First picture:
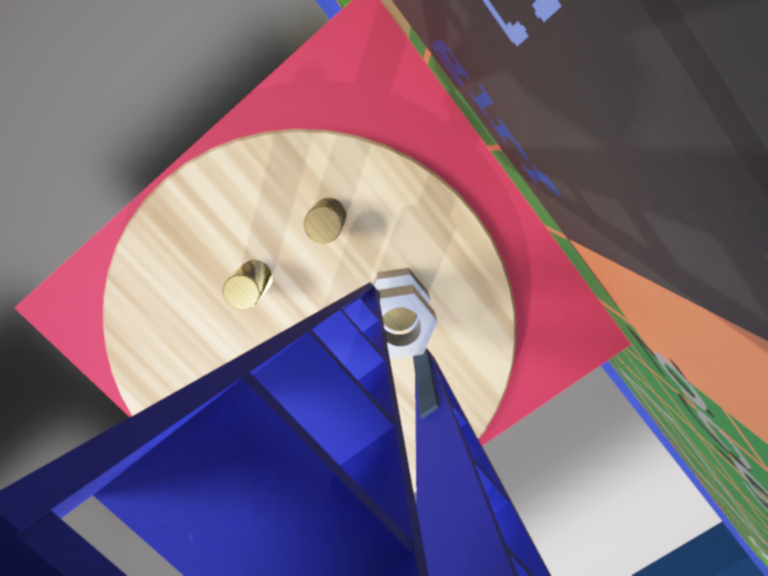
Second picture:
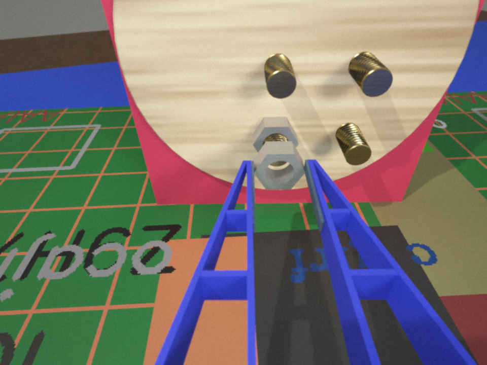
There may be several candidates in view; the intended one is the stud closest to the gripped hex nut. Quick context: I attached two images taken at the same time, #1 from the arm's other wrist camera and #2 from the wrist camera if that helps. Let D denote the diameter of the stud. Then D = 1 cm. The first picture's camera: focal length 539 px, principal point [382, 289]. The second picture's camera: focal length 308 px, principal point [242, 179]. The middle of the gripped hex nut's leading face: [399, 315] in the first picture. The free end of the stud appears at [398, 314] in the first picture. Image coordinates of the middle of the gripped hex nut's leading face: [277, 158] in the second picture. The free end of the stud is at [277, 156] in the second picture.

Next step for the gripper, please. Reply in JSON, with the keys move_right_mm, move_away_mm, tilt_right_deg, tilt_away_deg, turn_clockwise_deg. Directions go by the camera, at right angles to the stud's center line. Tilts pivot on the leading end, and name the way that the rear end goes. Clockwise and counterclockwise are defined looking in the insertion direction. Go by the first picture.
{"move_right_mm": -0.1, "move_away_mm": 0.1, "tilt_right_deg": 0, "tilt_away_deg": 0, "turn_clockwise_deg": 0}
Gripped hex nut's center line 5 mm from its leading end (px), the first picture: [399, 322]
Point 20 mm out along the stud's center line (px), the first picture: [401, 343]
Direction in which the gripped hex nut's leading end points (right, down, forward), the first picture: [0.00, -0.28, 0.96]
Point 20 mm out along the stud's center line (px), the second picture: [282, 191]
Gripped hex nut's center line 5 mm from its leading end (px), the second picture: [278, 166]
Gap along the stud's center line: 1 mm
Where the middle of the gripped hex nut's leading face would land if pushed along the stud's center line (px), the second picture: [277, 157]
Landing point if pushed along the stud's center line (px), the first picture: [399, 314]
